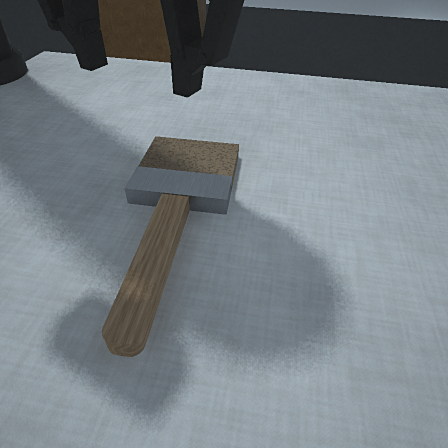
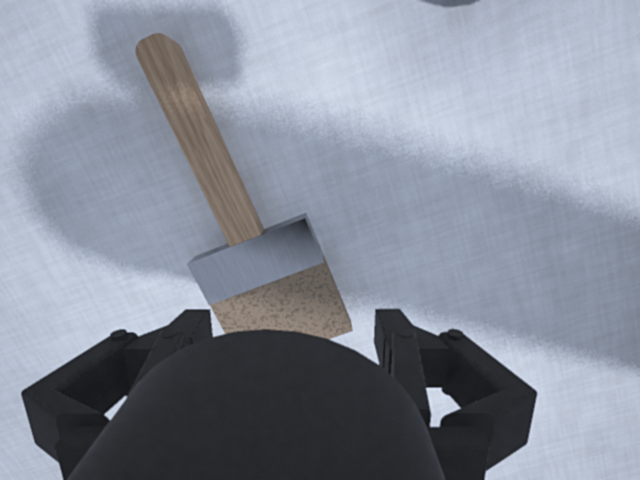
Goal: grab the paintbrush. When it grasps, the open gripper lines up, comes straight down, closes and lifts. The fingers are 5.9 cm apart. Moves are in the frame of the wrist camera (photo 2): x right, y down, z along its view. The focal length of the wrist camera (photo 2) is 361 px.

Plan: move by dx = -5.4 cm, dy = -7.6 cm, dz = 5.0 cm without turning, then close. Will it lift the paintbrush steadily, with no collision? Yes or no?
Yes

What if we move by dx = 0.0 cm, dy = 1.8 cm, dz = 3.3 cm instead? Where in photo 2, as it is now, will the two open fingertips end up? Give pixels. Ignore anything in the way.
(233, 348) and (363, 348)

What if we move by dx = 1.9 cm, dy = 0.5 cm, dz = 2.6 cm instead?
(274, 322) and (409, 322)
